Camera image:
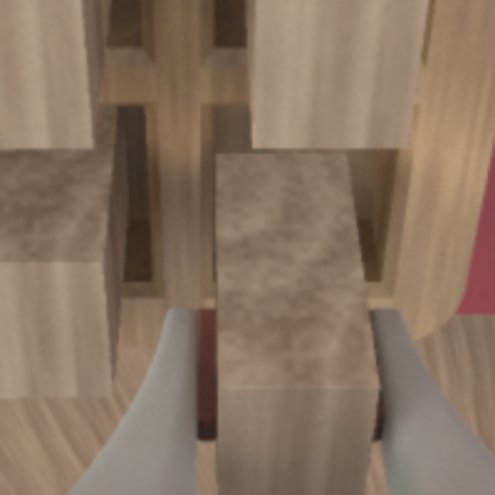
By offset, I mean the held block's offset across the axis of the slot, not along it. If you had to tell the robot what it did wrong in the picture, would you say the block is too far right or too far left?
I'd say it's too far left.
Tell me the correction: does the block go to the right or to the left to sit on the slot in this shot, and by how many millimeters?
To the right, 3.5 millimeters
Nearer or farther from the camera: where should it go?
farther
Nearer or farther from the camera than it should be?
nearer
